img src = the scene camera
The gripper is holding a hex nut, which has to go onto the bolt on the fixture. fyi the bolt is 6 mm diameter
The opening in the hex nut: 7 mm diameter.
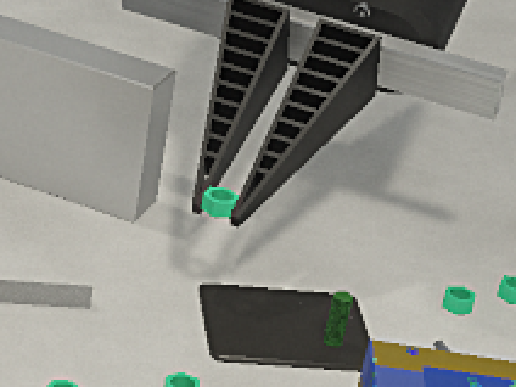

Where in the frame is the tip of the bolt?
x=343, y=295
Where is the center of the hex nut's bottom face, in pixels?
x=219, y=210
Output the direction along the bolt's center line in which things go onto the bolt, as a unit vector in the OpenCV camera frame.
[-0.15, 0.80, 0.58]
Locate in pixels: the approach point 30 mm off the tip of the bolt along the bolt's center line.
x=365, y=206
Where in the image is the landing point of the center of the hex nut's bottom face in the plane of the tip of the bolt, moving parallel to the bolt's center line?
x=212, y=247
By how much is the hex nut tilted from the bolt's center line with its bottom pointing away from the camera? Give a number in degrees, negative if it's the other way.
0
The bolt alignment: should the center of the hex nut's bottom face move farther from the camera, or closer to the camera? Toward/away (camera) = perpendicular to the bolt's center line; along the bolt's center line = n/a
closer
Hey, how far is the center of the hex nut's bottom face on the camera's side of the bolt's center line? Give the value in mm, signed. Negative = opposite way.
-12.6
